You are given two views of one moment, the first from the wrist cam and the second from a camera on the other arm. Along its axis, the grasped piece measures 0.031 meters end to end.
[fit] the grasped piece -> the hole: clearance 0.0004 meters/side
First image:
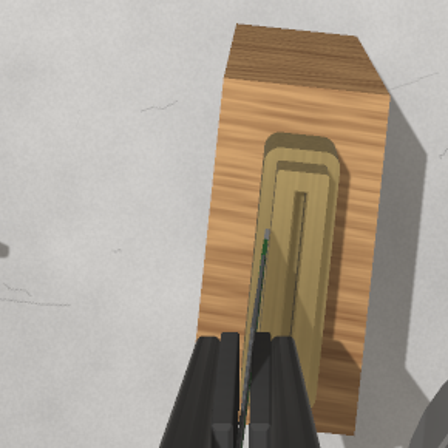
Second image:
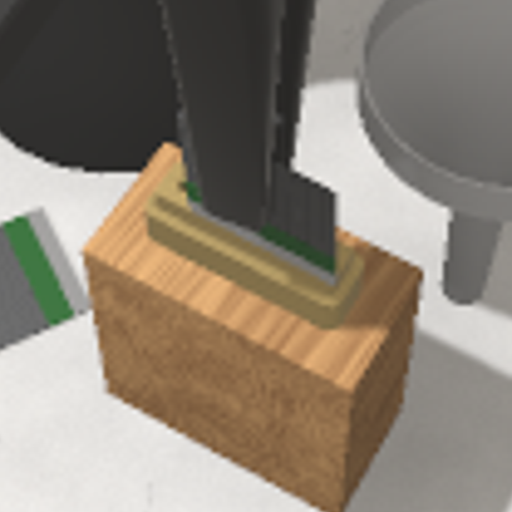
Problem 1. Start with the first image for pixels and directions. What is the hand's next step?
Tilt the grasped piece's back end 3.1° to the right, pivoting on its leading end. Move the grasped piece 5 mm to the right and 4 mm toward the viewer. Then guide it straight in.
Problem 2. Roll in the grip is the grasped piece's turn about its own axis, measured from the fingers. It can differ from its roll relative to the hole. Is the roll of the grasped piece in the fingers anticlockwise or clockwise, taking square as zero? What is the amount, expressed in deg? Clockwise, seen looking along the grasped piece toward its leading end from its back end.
Clockwise, 7.0°
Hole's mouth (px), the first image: [290, 294]
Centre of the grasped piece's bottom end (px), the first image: [255, 327]
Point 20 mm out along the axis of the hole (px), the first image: [294, 361]
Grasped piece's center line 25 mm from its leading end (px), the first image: [241, 422]
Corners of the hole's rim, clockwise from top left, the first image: [296, 192], [306, 194], [285, 395], [275, 394]
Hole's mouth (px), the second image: [253, 219]
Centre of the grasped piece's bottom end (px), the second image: [261, 245]
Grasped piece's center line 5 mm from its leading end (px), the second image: [260, 232]
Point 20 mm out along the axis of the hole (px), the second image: [252, 157]
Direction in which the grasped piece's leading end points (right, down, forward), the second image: [-0.04, 0.61, 0.79]
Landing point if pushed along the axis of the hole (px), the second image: [261, 252]
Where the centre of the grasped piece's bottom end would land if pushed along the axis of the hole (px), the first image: [255, 321]
